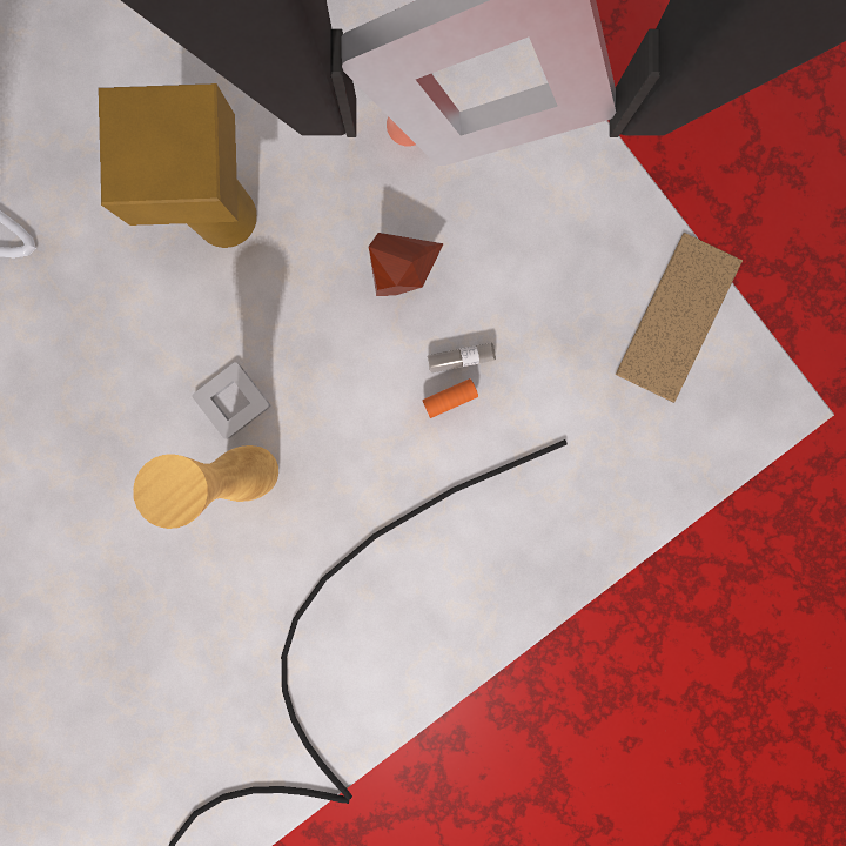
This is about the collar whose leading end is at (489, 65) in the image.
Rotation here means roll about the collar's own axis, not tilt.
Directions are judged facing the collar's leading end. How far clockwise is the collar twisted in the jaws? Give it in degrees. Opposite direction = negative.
27

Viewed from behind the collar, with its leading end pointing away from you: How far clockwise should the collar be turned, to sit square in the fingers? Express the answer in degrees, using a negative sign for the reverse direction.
27

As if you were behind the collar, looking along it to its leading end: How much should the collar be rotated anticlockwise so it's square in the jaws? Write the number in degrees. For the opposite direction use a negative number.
-27
